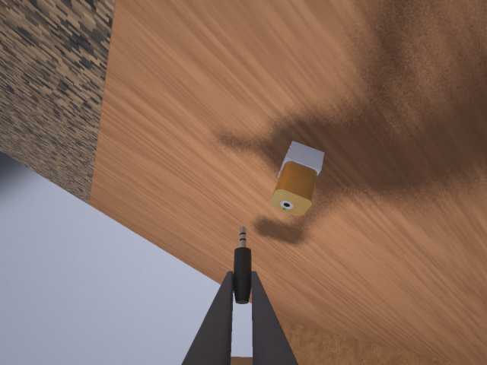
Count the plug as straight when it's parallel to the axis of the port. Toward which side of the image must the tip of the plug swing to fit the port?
Right
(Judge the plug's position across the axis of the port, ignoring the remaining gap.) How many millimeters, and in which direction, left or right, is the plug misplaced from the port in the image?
20.0 mm, left
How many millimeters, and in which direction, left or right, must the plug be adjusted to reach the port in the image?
20.0 mm, right
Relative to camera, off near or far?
Near
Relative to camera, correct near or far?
Far
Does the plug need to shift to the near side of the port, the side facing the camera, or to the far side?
far
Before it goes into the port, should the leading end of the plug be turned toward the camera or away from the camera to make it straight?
toward
